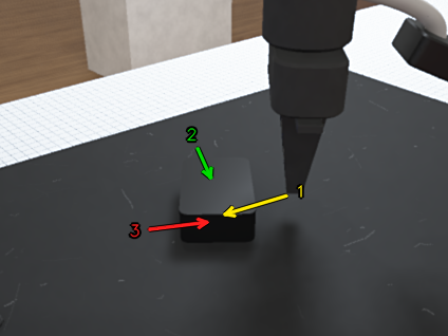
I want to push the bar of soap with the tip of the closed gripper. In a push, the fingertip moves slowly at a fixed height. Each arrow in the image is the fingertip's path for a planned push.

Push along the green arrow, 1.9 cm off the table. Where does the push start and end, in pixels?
From (197, 148) to (210, 177)

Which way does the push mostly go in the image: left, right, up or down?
down

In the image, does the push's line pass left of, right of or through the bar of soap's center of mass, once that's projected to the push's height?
Through it

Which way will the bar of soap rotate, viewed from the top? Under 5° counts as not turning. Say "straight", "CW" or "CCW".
straight
